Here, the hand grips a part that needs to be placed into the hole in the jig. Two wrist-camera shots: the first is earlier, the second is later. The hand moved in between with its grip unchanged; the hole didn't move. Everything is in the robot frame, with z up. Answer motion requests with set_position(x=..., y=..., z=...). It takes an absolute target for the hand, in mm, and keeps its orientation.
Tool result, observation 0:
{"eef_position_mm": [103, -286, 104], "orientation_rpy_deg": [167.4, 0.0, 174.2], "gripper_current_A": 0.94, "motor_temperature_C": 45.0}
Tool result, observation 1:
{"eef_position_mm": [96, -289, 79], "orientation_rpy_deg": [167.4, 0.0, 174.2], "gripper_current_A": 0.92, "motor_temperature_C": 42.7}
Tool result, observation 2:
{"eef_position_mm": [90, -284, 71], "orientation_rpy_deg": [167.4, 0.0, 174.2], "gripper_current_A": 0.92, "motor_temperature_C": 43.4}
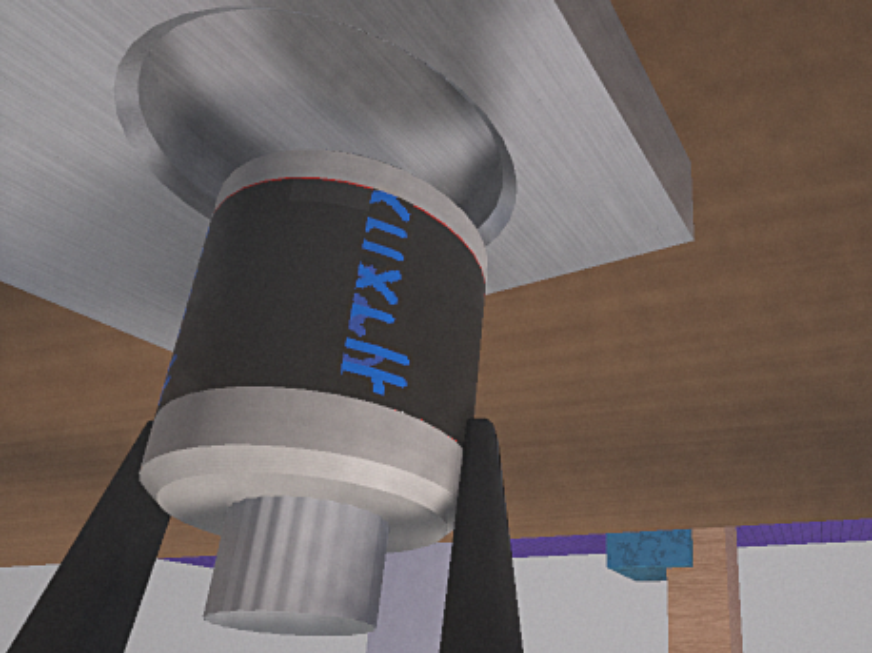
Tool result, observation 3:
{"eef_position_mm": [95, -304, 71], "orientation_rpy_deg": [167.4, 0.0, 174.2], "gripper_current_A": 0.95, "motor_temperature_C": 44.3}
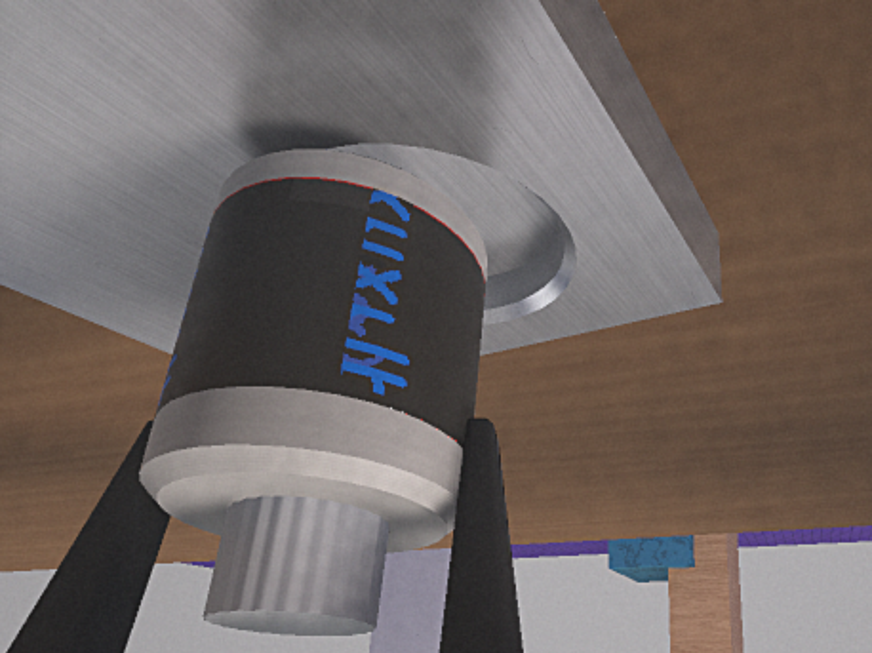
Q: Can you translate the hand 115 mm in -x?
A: set_position(x=-20, y=-304, z=71)

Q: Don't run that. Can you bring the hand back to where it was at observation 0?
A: set_position(x=103, y=-286, z=104)
